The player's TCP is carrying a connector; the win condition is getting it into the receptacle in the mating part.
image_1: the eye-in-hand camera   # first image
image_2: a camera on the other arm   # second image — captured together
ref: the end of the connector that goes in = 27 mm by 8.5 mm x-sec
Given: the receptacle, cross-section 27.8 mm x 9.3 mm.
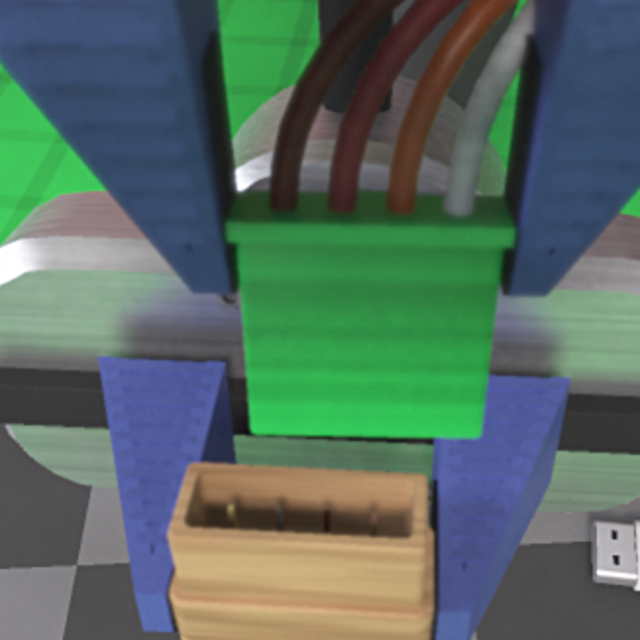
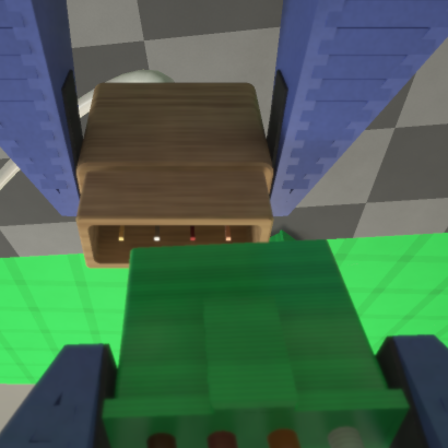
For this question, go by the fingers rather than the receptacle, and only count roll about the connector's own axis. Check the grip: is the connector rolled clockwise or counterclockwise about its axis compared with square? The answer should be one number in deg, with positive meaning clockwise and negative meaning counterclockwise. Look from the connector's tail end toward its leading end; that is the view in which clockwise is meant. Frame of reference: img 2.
0

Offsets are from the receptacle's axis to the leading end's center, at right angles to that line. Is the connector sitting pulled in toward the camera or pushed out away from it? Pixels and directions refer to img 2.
Pulled in toward the camera, 5.4 mm.

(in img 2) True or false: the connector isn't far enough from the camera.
True

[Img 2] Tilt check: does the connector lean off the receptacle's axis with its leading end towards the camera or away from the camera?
Away

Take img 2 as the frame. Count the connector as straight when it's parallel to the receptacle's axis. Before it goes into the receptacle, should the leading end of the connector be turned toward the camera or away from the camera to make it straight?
toward

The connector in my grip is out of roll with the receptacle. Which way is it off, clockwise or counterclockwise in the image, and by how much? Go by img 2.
Counterclockwise, by 3°.

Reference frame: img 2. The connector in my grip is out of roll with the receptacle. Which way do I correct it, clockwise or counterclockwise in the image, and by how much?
Clockwise, by 3°.
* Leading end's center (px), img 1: (366, 416)
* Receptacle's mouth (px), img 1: (301, 503)
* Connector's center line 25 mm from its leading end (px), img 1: (370, 219)
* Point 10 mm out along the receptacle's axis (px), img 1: (297, 446)
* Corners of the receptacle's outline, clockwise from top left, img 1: (198, 469), (415, 480), (413, 539), (181, 527)
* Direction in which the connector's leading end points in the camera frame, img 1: [-0.02, 0.83, 0.56]
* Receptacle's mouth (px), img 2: (174, 245)
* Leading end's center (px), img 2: (228, 265)
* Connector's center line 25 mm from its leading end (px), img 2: (250, 426)
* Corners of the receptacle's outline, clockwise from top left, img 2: (86, 225), (262, 225), (255, 263), (94, 263)
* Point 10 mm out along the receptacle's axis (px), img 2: (174, 293)
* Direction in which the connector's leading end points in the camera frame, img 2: [0.00, -0.67, 0.75]
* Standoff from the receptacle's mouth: 9.6 mm
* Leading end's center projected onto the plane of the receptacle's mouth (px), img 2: (223, 219)
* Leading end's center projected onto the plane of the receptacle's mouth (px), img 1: (366, 470)

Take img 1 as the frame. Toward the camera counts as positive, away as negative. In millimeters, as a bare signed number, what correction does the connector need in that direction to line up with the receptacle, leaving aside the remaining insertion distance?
5.0

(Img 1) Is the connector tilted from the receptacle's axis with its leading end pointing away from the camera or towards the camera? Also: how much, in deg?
Towards, 8 degrees
